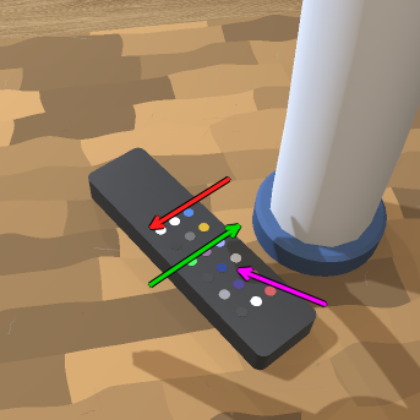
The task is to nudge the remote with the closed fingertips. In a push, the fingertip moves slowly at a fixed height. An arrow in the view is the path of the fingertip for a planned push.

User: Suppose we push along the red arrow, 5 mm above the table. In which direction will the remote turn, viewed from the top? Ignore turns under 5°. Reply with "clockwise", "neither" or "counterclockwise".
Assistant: counterclockwise
